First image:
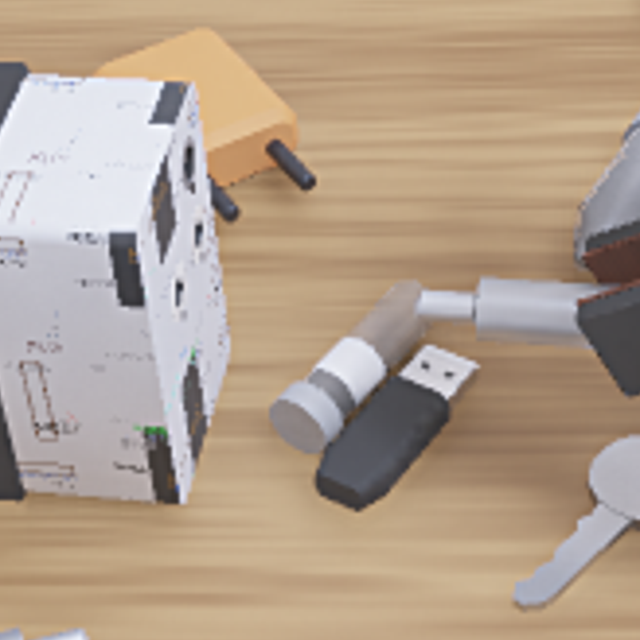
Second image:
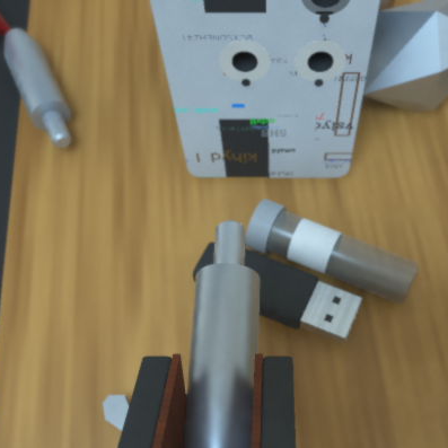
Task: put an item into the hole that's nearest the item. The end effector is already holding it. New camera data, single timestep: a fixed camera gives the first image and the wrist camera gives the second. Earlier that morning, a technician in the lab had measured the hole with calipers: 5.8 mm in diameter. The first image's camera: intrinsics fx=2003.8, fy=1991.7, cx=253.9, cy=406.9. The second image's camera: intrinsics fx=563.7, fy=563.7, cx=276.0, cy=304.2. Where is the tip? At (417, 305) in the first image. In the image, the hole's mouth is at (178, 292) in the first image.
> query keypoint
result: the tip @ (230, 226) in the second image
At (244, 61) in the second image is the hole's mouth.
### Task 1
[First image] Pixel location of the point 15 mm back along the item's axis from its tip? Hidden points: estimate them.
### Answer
(502, 310)
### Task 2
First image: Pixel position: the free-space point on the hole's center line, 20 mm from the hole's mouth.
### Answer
(286, 299)
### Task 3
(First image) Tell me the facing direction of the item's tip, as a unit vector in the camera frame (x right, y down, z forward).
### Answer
[-0.97, -0.08, 0.21]
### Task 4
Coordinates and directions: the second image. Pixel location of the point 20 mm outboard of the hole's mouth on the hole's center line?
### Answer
(242, 132)
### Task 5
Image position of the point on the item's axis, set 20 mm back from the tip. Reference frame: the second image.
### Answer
(225, 325)
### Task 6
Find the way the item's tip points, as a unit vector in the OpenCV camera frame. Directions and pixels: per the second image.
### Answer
[0.01, -0.90, 0.43]
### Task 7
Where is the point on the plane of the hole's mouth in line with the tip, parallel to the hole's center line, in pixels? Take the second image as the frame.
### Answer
(238, 54)
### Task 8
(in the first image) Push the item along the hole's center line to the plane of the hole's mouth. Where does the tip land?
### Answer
(175, 288)
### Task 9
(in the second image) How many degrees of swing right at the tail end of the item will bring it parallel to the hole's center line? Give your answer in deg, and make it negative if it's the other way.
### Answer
0
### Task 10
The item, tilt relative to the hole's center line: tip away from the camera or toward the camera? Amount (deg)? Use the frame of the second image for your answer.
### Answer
0°
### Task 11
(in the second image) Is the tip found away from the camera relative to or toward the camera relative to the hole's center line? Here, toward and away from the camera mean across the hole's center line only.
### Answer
Toward
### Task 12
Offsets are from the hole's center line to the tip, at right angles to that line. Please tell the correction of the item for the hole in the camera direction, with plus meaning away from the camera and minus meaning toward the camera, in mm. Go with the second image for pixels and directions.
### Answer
+1.9 mm
